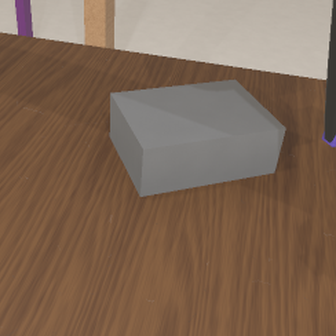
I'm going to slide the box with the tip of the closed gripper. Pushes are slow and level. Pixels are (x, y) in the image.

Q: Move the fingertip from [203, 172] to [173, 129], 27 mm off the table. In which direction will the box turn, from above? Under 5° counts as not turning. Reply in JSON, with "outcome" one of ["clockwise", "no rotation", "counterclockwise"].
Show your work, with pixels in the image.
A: In the image, it goes mostly up.
The center of mass is at [192, 132]. Projected to the push's height, it's at [193, 122].
The push's line passes left of the center of mass.
Pushing up, left of the center of mass, turns it clockwise.
Answer: {"outcome": "clockwise"}
